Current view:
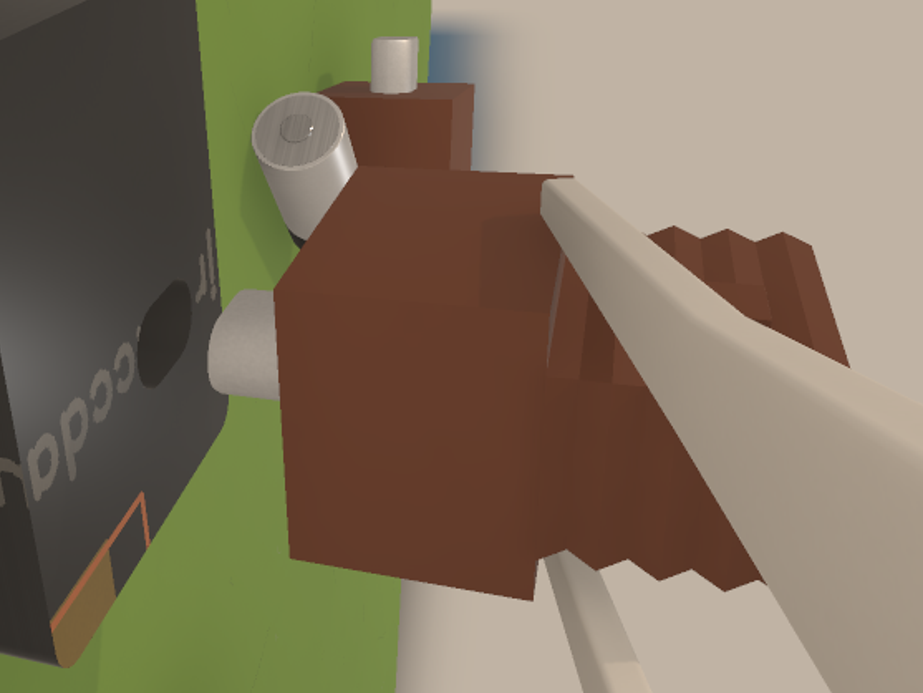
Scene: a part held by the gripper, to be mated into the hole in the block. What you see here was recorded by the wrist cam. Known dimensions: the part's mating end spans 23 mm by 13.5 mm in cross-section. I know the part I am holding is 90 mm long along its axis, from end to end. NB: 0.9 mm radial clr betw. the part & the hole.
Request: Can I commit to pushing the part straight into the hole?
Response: Yes. It's lined up and straight, so push it straight in.
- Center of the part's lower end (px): (230, 339)
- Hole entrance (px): (166, 332)
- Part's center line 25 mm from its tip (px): (373, 354)
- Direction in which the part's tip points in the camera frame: [-0.94, -0.08, 0.34]
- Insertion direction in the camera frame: [-0.94, -0.08, 0.34]
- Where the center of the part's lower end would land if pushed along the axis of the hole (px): (166, 332)
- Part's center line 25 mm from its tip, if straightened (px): (373, 354)
